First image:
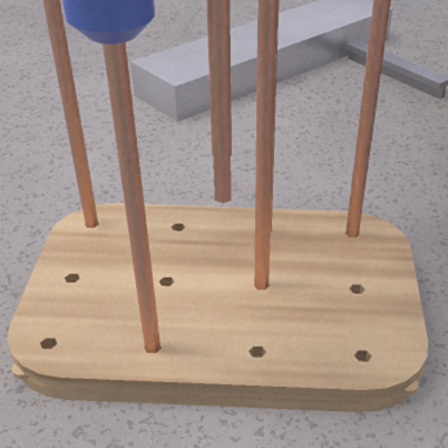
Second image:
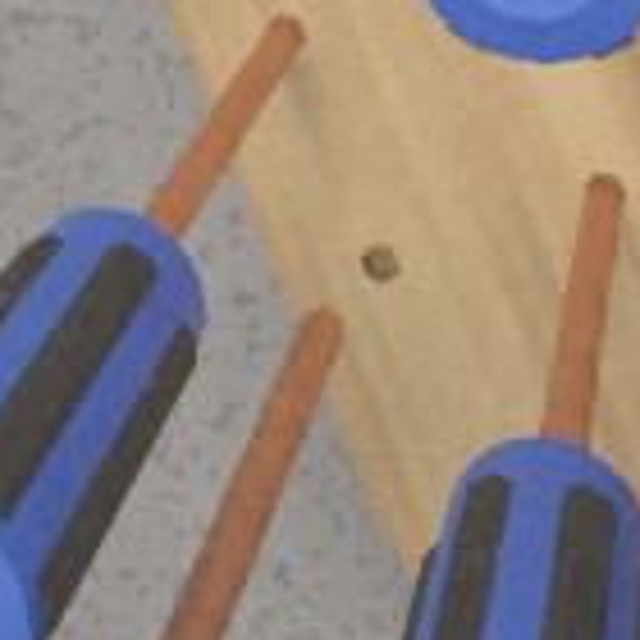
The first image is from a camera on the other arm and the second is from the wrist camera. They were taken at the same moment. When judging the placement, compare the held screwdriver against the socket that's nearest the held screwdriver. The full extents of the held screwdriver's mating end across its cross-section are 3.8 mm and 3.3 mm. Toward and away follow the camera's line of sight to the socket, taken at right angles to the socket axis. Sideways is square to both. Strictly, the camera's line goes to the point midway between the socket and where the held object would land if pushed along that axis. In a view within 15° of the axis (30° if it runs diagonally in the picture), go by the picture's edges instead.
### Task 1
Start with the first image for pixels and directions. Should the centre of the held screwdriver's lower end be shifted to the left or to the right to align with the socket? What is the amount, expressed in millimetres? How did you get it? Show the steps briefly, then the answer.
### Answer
Tip at (223, 198), socket at (257, 351)
Gap along the axis ≈ 38.9 mm
Pushed straight in, it lands at (226, 339)
Its miss has a component of 30.9 px to the left
Scale that way ≈ 4.27 px/mm
Offset = 30.9 / 4.27 = 7.2 mm
=> 7.2 mm right
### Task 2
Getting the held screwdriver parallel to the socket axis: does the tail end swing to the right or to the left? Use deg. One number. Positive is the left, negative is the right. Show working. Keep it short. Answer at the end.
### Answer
Tip at (223, 198)
30 mm back along its center line: (219, 47)
If it were straight, that would be at (219, 47)
The difference has a component of 0.0 px to the right
At about 5.93 px/mm, that's 0.0 / 5.93 = 0.0 mm
Its tail end leans asin(0.0 / 30) = 0° that way
=> 0
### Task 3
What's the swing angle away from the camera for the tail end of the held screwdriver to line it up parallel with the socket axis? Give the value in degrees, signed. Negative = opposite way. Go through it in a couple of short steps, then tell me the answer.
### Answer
If it were straight, the held screwdriver would be seen about 57° from end-on
It's seen about 57° from end-on
Its tail end leans 57 - 57 = 0°
=> 0
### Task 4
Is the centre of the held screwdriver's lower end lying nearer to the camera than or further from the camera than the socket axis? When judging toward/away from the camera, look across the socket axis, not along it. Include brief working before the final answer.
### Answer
The first image: tip at (223, 198), socket at (257, 351)
The second image: tip at (324, 325), socket at (380, 263)
Let g be the gap along the axis, d the offset away from the first image's camera, and s the offset to the right in the first image
s ≈ -7.2 mm
In the first image it looks 30.1 mm out along the axis: 0.7 g + 0.71 d + 0.02 s = 30.1
In the second image it looks 6.8 mm out along the axis: 0.36 g - 0.68 d + 0.64 s = 6.8
Solving: g = 39.2 mm, d = 4.0 mm
=> Further
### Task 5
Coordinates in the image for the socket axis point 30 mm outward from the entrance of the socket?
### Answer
(259, 247)
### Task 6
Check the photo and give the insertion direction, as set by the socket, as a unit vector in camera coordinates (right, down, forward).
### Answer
[-0.01, 0.72, 0.70]
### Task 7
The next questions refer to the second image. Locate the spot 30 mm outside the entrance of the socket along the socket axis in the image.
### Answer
(334, 380)
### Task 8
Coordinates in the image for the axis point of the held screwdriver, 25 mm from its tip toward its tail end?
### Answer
(272, 447)
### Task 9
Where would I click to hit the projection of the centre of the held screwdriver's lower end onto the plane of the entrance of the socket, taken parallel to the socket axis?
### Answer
(385, 181)
